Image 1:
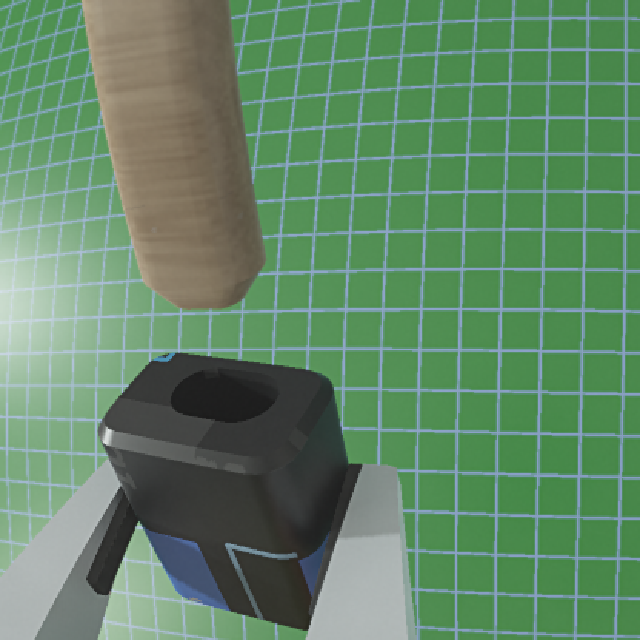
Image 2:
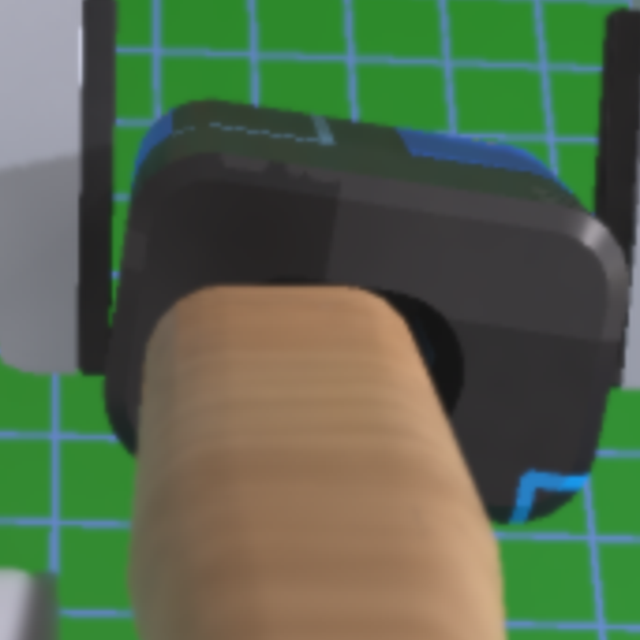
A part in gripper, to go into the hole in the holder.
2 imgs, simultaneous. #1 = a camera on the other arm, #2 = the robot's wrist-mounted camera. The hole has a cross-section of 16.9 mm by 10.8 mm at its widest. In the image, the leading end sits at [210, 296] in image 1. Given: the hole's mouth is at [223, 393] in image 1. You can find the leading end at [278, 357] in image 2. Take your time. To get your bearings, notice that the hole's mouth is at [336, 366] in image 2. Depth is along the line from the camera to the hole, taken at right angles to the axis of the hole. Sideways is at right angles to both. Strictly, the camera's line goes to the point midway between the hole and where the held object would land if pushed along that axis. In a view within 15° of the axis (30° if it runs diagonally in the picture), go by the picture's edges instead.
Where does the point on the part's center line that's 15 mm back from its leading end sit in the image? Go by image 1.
[184, 180]
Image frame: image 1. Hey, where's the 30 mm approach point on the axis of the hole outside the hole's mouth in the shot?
[172, 193]
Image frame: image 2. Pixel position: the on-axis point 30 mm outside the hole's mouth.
[362, 466]
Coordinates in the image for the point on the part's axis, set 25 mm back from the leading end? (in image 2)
[293, 447]
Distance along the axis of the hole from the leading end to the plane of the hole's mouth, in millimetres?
18.2 mm
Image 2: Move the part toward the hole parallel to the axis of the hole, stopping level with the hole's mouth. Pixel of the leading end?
[270, 306]
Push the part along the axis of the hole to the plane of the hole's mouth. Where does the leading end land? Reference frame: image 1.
[242, 413]
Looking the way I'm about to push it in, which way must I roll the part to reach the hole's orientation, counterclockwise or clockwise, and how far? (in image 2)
Clockwise, 8.5°.
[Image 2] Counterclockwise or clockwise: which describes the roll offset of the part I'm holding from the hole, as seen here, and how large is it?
Counterclockwise, 8.5°.
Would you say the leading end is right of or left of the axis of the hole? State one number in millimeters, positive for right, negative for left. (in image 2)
-4.4
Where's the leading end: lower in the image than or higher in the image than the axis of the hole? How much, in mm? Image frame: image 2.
3.9 mm higher
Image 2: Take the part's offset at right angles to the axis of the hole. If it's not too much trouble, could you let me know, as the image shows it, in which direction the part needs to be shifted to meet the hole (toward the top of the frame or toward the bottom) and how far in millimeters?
Toward the bottom of the frame, 3.9 mm
